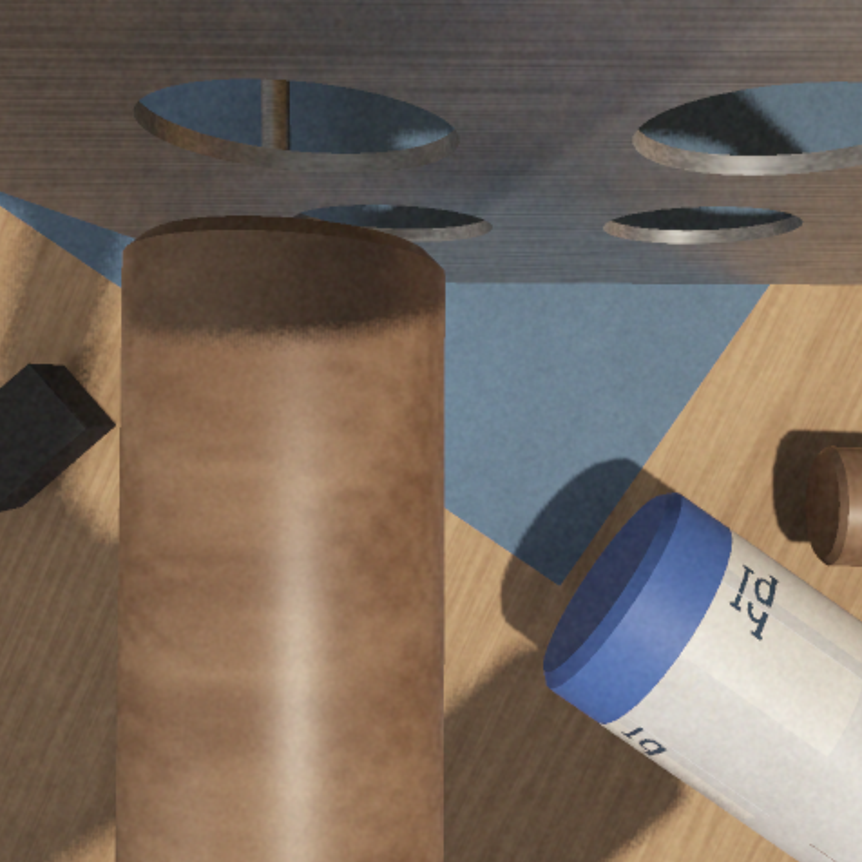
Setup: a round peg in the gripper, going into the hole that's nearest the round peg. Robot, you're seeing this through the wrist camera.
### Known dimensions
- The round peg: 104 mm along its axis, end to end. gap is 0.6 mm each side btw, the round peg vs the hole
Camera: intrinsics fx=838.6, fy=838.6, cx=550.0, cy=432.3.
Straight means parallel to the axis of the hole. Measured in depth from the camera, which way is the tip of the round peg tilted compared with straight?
Away from the camera
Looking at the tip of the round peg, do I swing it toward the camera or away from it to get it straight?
Toward
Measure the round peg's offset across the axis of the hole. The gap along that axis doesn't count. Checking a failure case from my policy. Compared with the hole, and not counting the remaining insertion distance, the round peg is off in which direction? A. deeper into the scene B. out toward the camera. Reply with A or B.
B
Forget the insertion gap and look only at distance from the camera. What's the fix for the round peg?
Move it away from the camera.
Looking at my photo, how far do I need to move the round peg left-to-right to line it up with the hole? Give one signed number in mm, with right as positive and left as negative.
+1 mm
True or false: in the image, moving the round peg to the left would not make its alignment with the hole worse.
False
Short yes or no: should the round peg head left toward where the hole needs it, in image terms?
No
